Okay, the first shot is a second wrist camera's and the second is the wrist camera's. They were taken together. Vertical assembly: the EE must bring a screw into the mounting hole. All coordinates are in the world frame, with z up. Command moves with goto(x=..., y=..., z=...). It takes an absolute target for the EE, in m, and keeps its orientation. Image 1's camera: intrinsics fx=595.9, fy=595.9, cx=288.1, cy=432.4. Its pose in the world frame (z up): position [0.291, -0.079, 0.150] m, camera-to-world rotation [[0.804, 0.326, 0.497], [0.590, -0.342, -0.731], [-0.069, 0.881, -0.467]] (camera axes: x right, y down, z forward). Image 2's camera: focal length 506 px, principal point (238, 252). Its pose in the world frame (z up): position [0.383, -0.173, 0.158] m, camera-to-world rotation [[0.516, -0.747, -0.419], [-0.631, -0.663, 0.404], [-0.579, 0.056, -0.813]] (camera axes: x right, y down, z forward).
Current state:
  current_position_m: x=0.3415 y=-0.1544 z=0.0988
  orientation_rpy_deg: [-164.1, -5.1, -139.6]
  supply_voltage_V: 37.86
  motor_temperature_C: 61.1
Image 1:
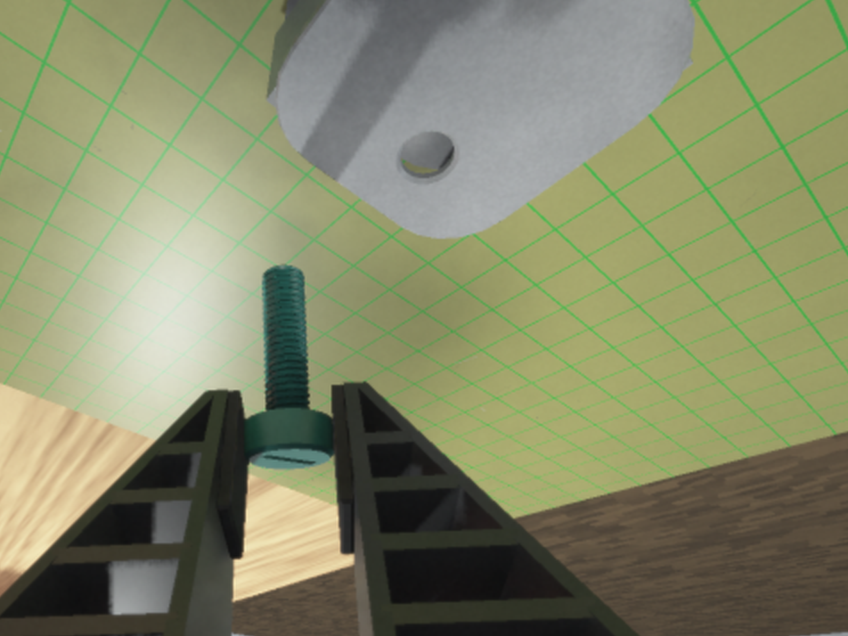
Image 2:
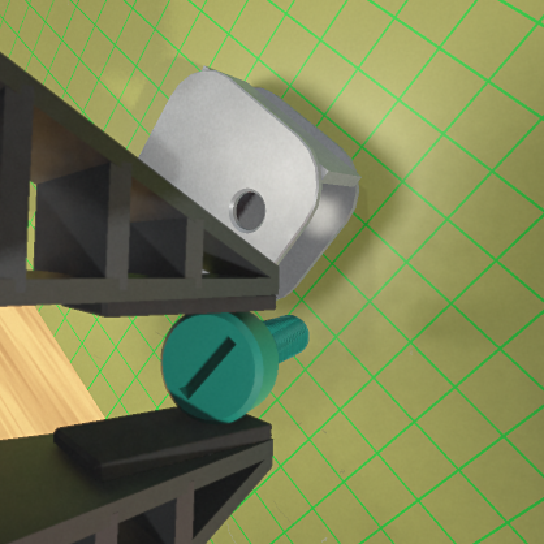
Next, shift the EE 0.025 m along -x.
goto(x=0.3165, y=-0.1544, z=0.0988)
